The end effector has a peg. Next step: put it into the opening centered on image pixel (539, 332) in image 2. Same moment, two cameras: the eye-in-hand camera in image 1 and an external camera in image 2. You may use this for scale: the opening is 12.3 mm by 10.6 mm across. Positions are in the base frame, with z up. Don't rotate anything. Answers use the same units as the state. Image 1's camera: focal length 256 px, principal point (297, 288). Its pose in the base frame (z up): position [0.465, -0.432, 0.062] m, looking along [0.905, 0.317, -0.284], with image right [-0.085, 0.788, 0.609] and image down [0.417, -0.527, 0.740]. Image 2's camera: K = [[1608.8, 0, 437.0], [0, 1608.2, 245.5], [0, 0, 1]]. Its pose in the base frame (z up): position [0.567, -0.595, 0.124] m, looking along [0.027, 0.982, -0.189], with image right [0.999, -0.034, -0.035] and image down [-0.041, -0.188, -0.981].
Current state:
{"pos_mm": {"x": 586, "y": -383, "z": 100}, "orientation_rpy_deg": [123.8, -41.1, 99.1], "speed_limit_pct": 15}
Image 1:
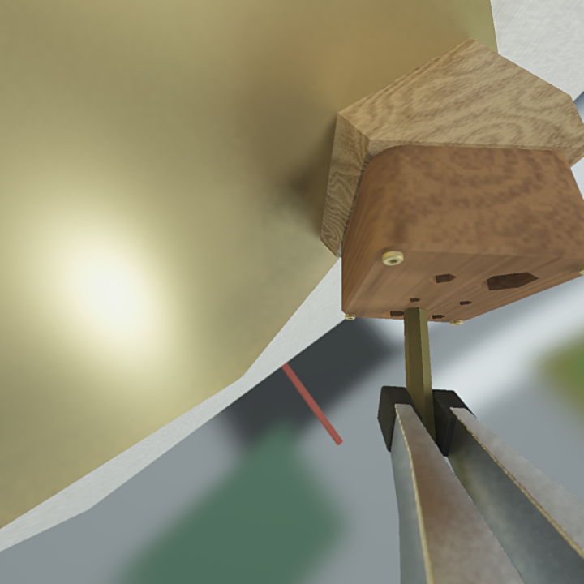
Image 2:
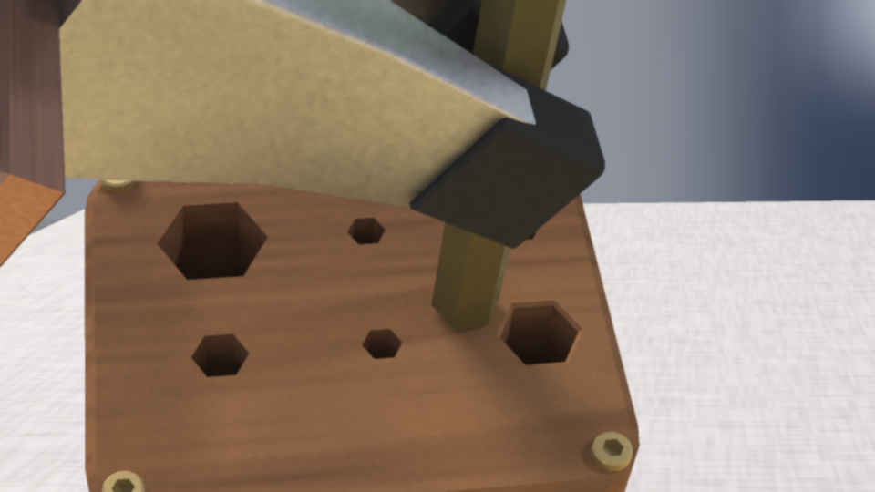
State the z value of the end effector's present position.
100
